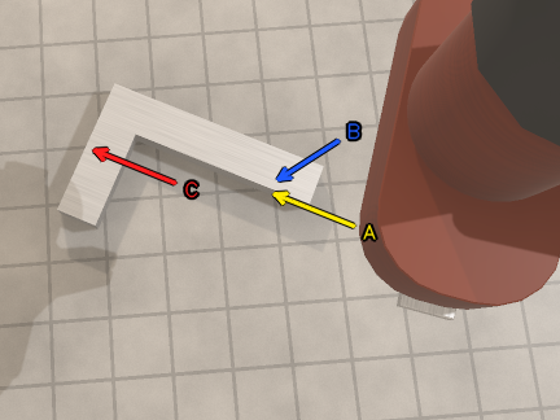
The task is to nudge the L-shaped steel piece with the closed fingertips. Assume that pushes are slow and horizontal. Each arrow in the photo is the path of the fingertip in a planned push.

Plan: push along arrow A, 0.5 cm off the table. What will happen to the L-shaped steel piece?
It slides along with almost no turn.
